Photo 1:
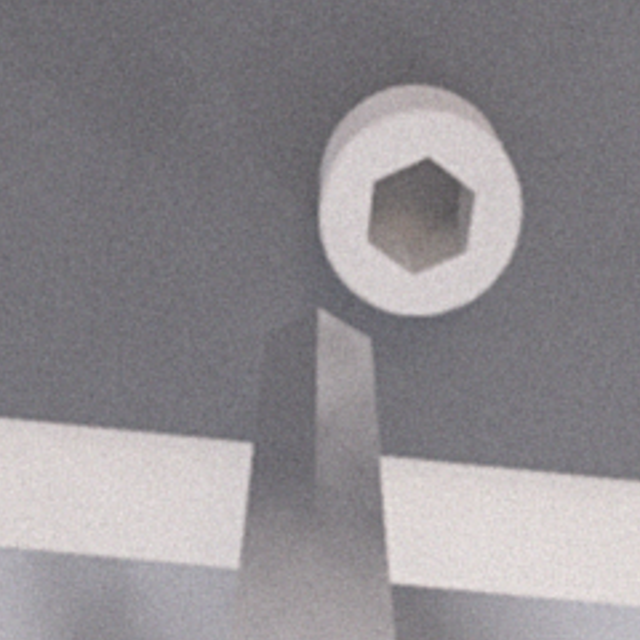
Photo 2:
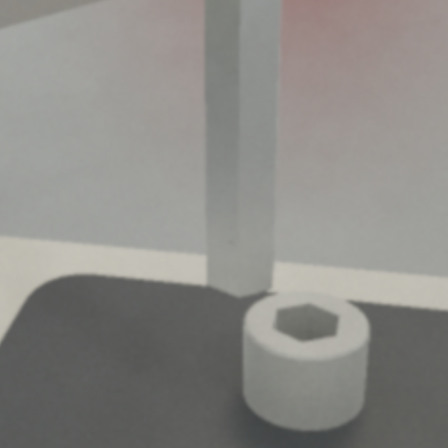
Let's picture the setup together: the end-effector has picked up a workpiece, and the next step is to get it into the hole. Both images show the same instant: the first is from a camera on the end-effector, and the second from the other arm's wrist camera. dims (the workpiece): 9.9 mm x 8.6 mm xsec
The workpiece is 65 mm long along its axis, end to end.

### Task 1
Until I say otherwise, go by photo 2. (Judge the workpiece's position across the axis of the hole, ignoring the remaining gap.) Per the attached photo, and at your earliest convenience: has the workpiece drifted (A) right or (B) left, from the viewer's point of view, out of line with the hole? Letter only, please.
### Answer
B

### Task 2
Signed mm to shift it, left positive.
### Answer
-9.0 mm

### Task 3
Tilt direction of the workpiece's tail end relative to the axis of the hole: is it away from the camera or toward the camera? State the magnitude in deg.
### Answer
0°

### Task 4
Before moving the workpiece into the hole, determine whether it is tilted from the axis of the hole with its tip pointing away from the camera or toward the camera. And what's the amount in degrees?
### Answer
0°

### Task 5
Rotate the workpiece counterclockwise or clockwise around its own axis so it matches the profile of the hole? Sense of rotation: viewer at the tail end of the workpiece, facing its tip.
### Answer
clockwise

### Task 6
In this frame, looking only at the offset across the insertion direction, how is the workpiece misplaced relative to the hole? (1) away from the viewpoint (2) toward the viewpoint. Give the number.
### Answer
2

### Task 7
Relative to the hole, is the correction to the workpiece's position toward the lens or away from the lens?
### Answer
Away from the lens
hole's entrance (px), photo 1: (420, 217)
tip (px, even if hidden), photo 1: (317, 364)
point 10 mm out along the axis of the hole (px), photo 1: (427, 247)
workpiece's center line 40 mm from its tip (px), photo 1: (313, 588)
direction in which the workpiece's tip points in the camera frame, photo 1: [-0.01, -0.51, 0.86]
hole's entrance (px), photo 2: (305, 322)
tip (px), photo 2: (240, 280)
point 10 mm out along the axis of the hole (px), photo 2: (308, 263)
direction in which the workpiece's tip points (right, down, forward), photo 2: [0.10, 0.87, 0.49]
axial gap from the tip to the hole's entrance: 12.4 mm
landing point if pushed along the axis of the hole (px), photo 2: (239, 354)
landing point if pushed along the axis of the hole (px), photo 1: (318, 319)

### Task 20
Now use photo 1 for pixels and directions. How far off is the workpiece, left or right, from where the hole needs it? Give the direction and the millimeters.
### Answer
9.8 mm left
